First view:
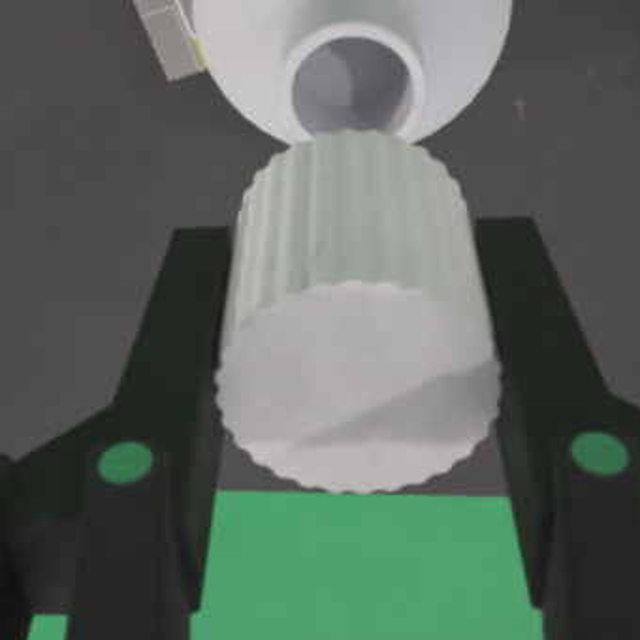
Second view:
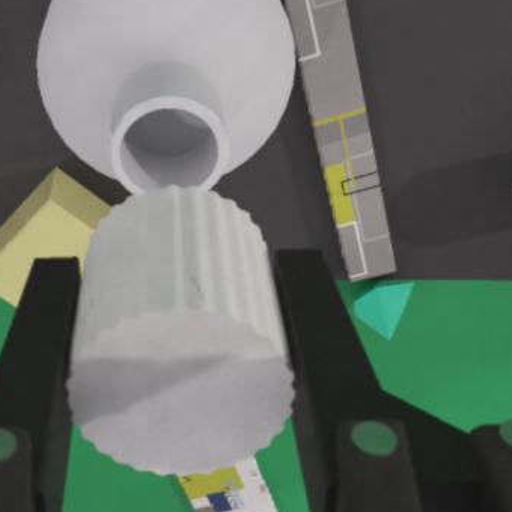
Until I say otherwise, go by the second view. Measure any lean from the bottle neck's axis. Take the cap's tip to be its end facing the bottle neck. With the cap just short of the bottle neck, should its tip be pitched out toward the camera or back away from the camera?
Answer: Out toward the camera

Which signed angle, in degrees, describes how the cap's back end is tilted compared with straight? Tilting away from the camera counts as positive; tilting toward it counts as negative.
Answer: -2°

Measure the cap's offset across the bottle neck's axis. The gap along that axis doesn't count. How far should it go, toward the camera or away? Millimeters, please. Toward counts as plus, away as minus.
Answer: -1 mm
